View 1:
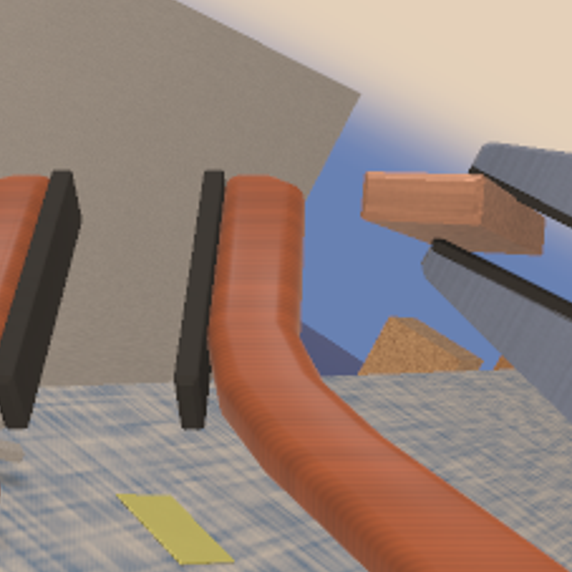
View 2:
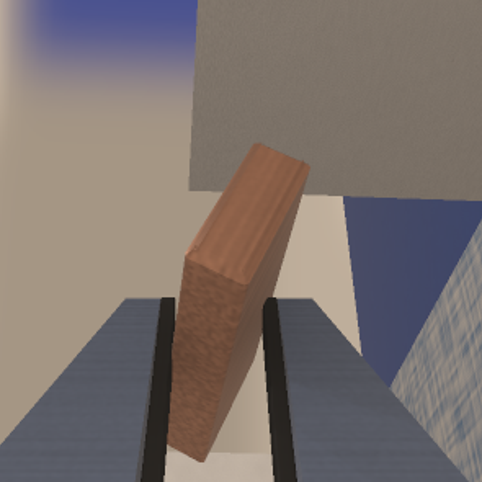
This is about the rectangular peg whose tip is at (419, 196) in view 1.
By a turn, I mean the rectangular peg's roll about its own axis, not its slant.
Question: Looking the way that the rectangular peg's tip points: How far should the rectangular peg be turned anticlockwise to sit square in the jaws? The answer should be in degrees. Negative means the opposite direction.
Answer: 26
